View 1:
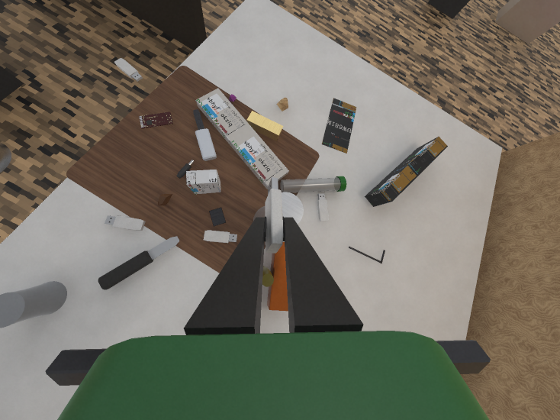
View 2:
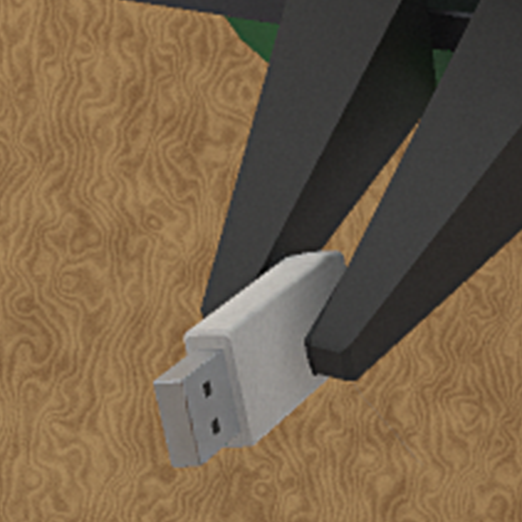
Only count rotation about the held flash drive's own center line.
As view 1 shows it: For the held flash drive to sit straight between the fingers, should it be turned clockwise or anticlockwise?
anticlockwise

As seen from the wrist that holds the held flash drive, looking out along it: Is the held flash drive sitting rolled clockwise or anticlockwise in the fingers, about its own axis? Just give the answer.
clockwise

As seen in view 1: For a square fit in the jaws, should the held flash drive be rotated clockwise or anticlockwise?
anticlockwise
